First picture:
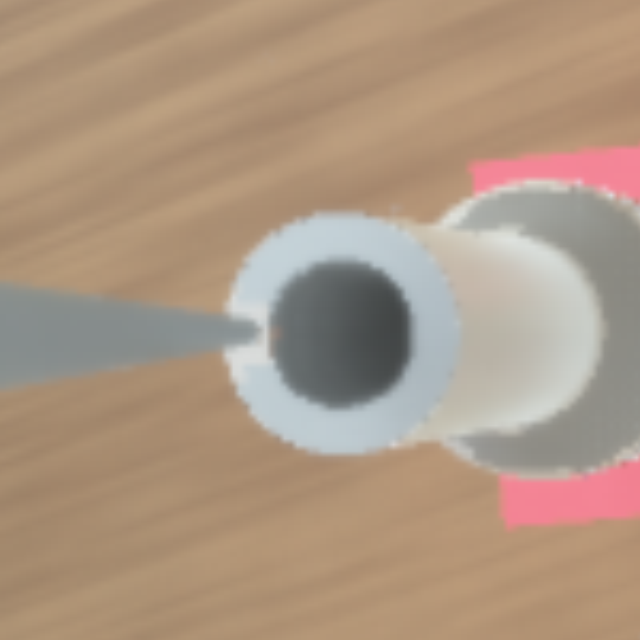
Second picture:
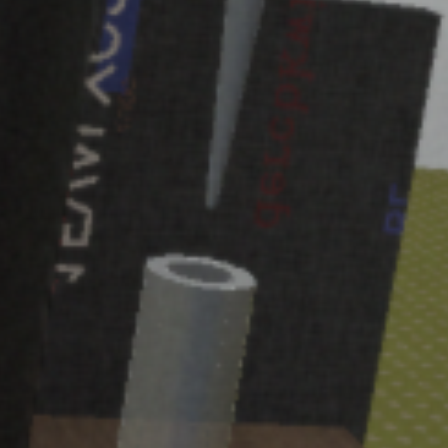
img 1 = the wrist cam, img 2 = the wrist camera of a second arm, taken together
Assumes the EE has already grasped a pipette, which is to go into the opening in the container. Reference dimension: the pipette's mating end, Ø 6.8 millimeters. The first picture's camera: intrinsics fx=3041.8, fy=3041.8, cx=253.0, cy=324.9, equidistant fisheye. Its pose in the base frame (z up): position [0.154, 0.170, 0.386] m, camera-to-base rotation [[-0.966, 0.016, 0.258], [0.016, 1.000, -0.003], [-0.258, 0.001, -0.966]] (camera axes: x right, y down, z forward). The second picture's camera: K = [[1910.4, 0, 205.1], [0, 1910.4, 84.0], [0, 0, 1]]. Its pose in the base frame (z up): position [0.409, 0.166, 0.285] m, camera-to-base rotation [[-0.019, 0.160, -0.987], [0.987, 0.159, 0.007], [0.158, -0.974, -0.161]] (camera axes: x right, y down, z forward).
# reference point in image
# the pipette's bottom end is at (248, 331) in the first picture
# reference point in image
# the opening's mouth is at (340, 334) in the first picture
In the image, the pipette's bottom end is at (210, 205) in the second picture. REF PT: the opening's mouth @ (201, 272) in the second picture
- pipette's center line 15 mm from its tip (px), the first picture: (127, 333)
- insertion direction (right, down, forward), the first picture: [0.26, 0.00, 0.97]
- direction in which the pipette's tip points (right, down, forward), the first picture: [0.37, 0.00, 0.93]
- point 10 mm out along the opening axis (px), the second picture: (214, 189)
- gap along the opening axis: 9 mm
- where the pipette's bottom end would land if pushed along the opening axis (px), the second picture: (198, 278)
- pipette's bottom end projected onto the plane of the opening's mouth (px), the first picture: (290, 331)
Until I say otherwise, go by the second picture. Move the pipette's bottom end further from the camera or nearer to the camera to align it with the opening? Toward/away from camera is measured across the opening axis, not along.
further
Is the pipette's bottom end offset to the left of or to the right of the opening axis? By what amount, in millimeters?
0 mm
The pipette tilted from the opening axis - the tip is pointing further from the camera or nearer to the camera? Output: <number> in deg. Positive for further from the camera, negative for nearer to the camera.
7
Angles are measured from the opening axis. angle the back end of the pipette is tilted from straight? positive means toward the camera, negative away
+7°
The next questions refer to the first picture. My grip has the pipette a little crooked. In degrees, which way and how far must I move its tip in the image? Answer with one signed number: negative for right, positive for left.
7°
